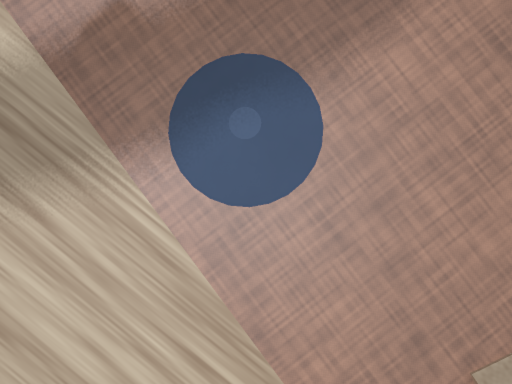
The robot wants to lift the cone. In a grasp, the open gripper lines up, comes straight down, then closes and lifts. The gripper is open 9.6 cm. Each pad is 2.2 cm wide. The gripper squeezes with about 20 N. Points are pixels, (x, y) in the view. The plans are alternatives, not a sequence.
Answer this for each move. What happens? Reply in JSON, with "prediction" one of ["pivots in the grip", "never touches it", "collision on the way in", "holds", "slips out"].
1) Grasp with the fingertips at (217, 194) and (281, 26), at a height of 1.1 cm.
{"prediction": "slips out"}
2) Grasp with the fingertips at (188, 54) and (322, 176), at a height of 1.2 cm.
{"prediction": "slips out"}
